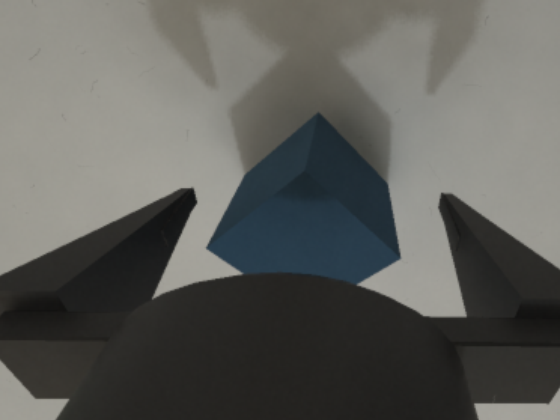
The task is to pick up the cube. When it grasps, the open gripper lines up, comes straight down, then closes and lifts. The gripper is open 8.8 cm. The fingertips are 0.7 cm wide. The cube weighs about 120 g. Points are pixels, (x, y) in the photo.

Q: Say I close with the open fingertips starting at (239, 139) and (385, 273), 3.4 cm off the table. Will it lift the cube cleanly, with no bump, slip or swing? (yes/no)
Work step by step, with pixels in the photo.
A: Way in: clear.
The fingers overlap it by 1.7 cm from their tips.
Width at the pads: 5.0 cm
Once gripped, the pads press on it head-on.
Weight: about 120 g
Center of mass: (311, 210), 0.7 cm horizontally from the middle of where it's gripped
The pads can hold that.
Answer: yes
